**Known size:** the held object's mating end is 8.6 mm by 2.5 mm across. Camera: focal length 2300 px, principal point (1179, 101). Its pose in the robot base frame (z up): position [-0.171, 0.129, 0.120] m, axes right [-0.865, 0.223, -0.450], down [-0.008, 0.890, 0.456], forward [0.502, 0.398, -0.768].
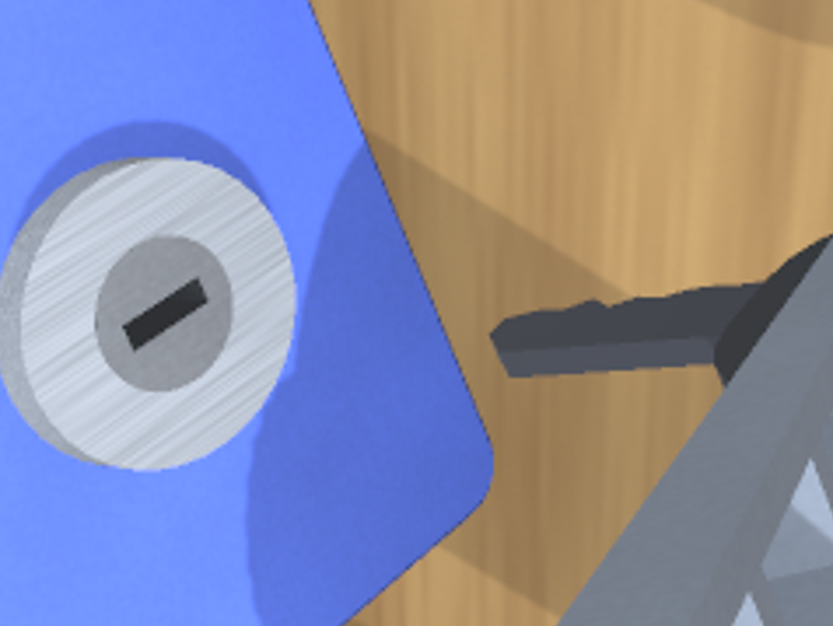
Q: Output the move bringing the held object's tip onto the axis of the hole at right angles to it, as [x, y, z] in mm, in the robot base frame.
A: [0.0, 0.7, -0.5]
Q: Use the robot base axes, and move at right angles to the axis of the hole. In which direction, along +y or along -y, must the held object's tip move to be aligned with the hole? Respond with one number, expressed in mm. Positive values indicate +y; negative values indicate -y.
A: 0.7
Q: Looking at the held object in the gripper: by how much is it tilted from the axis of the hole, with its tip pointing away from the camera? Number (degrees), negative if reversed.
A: -7
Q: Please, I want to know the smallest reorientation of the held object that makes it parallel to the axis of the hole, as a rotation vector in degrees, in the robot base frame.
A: [0, 10, -2]
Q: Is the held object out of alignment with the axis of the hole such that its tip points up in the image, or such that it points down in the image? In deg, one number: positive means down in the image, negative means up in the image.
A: 7
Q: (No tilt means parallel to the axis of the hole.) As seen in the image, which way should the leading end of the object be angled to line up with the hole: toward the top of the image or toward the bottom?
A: top
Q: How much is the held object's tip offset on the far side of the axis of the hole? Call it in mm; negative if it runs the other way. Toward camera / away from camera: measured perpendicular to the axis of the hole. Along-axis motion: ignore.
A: -0.8
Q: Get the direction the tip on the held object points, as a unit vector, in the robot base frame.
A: [0.98, 0.03, 0.18]
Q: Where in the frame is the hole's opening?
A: (166, 313)
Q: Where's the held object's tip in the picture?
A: (502, 339)
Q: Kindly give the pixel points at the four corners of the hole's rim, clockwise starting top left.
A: (121, 326), (197, 276), (208, 301), (133, 351)
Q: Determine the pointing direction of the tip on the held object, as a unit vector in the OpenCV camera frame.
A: [-0.92, 0.10, 0.37]
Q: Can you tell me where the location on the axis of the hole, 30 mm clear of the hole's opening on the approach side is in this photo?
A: (388, 332)
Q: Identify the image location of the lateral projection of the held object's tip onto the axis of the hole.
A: (509, 342)
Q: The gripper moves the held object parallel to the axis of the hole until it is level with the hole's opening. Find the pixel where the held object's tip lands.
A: (158, 310)
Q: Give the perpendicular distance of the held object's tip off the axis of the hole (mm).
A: 0.8
